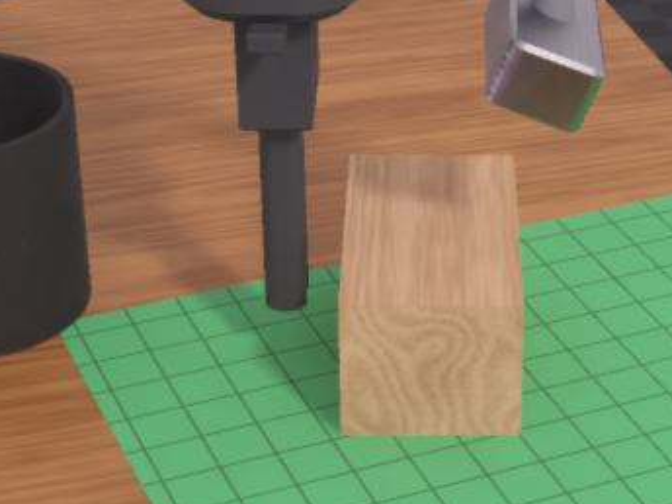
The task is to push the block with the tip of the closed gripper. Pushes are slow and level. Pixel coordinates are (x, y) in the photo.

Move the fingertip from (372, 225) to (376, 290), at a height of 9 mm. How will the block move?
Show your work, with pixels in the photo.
In the photo, it goes mostly down.
The center of mass is at (431, 289). Projected to the push's height, it's at (431, 327).
The push's line passes left of the center of mass.
Pushing down, left of the center of mass, turns it counterclockwise.
Answer: It slides, and turns counterclockwise by about 10° (seen from above).
